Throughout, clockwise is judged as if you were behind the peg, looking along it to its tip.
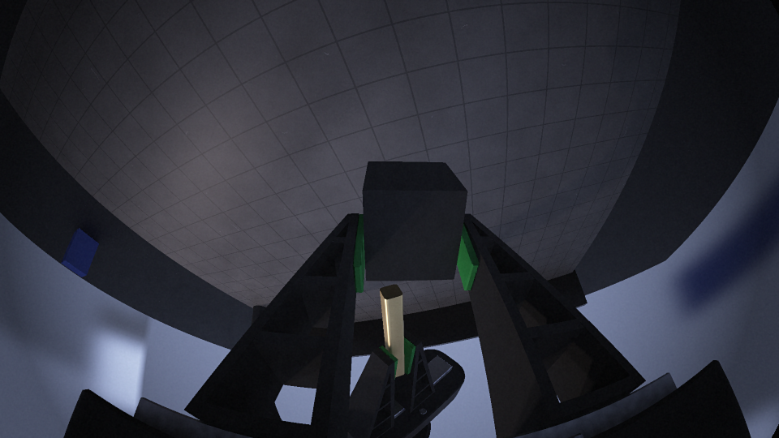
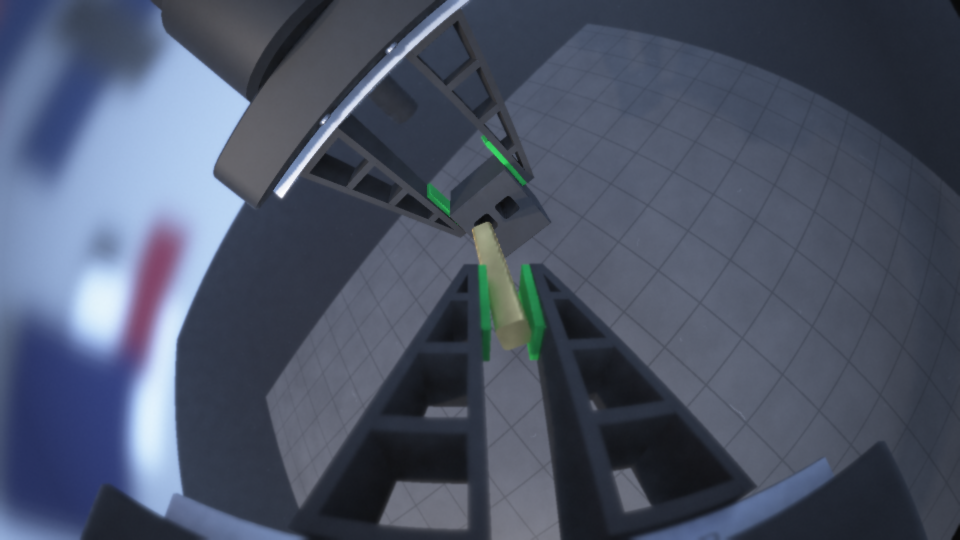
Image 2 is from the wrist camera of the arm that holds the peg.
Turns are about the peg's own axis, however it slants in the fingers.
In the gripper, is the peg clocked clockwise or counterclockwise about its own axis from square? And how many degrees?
22° counterclockwise
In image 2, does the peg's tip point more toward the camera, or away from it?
away
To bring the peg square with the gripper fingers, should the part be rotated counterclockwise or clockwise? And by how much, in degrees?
22° clockwise
